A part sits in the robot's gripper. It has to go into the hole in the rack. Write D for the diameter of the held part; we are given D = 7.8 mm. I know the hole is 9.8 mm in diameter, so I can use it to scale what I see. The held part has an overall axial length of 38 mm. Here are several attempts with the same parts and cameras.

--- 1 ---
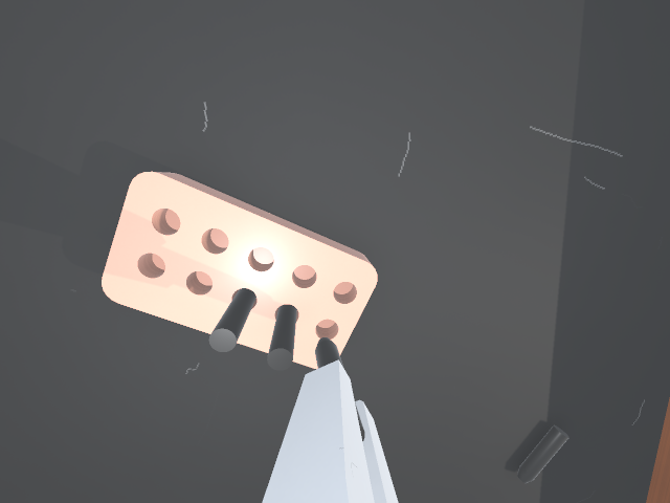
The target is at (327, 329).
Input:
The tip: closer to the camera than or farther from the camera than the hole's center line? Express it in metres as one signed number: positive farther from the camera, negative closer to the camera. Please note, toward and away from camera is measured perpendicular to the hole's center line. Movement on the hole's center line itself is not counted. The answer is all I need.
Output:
-0.0040

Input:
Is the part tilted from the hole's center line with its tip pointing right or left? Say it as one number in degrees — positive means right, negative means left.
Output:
-4.8
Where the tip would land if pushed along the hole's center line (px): (322, 321)
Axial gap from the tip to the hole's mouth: 0.0157 m

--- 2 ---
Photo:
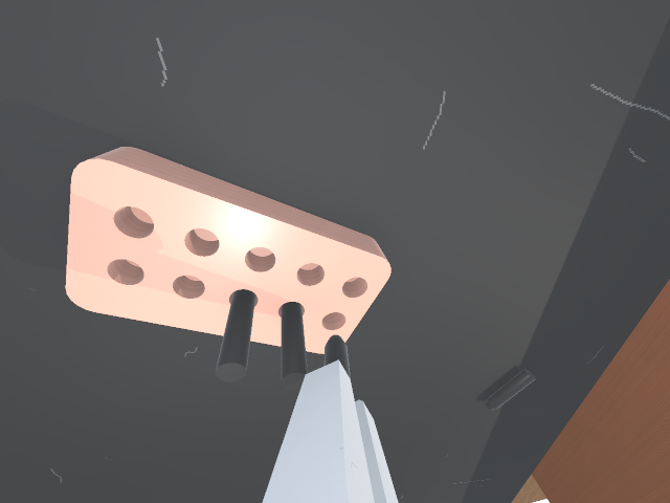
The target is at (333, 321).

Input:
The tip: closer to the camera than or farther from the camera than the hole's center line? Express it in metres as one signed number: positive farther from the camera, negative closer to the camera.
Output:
-0.0018

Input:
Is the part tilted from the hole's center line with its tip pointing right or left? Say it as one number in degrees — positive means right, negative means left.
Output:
+5.4
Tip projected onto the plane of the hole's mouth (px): (330, 318)
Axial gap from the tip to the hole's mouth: 0.0109 m

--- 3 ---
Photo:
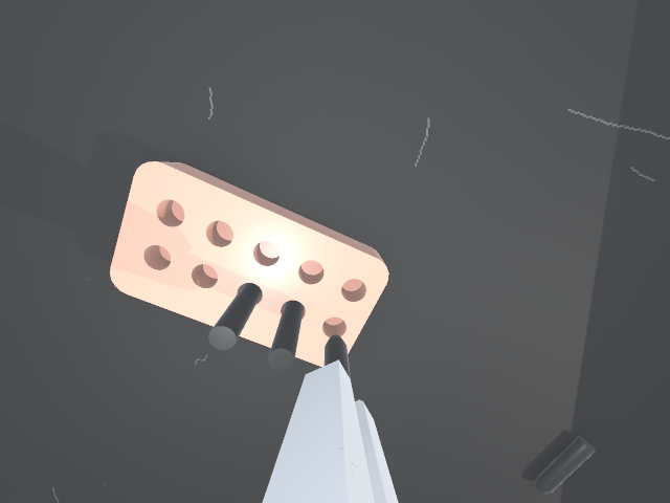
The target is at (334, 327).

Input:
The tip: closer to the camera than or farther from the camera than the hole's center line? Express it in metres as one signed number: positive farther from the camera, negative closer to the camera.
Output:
-0.0019

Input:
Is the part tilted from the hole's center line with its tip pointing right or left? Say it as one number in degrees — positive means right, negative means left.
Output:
+0.1
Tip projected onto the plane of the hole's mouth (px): (334, 323)
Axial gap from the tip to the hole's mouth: 0.0114 m

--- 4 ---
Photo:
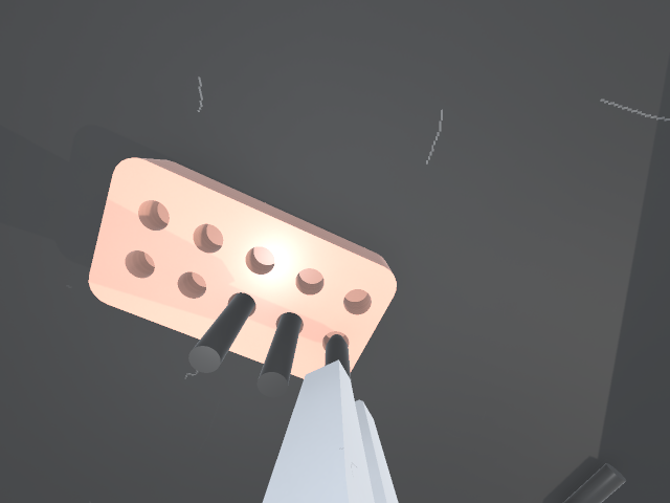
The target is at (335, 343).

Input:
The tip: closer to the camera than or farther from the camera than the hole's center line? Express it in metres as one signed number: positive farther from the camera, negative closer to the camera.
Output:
-0.0013

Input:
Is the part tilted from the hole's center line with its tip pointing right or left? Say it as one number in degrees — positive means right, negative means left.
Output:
0.0
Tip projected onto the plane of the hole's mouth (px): (336, 340)
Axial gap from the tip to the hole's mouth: 0.0002 m

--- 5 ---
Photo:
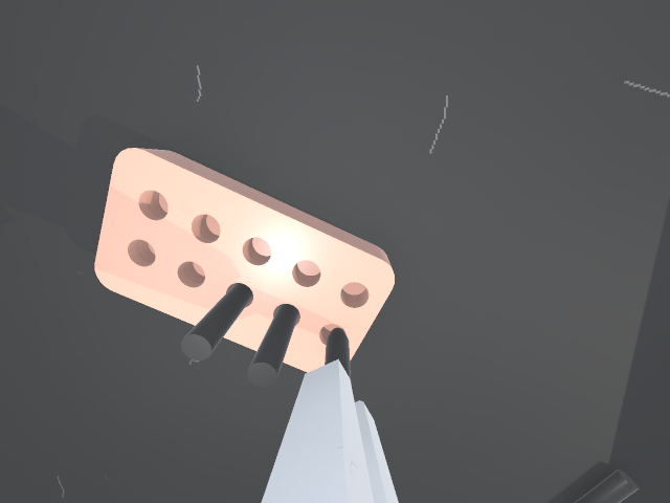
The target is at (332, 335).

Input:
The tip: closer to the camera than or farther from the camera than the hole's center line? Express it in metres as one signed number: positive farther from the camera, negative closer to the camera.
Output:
-0.0014

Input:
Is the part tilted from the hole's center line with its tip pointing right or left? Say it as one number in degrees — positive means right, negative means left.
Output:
-2.3
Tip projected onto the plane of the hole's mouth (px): (337, 332)
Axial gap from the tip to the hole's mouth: 0.0003 m

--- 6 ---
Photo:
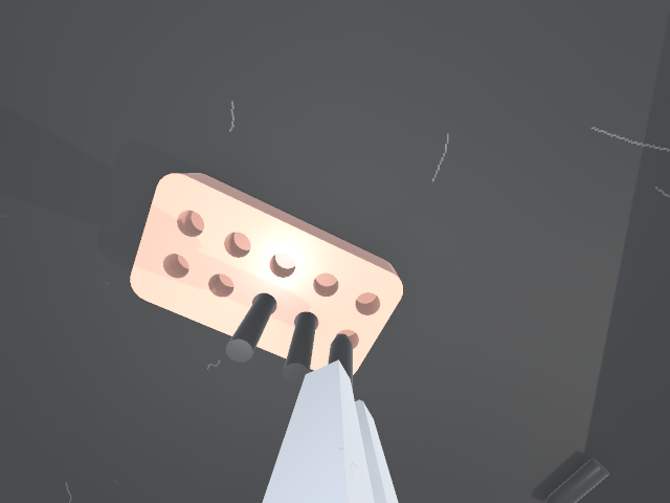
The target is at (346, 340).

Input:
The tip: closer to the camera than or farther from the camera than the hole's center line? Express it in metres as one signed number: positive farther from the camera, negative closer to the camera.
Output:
-0.0074

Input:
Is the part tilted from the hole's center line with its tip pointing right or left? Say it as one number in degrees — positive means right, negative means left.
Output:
+3.5
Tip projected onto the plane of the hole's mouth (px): (341, 324)
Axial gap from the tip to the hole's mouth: 0.0104 m

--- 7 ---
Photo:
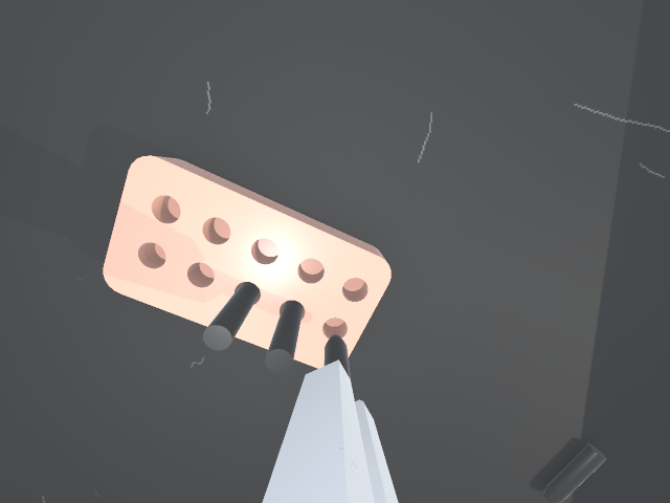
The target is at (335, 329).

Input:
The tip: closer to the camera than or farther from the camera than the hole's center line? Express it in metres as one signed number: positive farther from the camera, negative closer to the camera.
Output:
0.0000

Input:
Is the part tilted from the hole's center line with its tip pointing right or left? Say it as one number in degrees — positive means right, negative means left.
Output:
0.0
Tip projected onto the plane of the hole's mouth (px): (335, 329)
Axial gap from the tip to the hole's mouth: 0.0079 m

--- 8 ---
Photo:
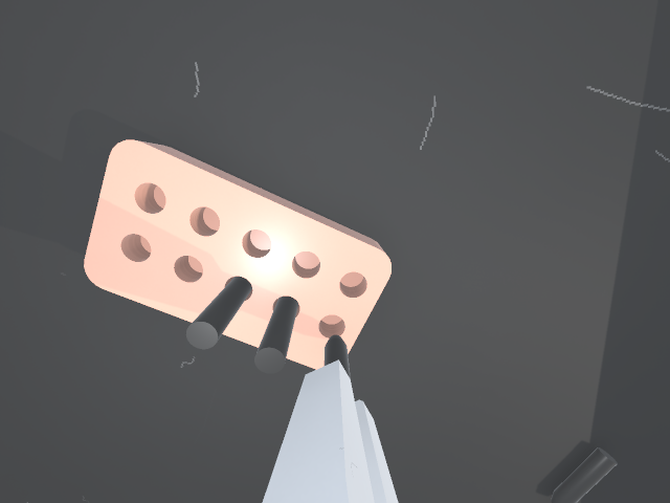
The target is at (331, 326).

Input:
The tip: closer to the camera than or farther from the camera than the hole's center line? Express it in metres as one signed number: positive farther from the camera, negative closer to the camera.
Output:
+0.0042

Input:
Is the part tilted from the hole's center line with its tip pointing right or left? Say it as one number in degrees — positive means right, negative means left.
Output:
0.0
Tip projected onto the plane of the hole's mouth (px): (335, 336)
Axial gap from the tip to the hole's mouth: 0.0025 m
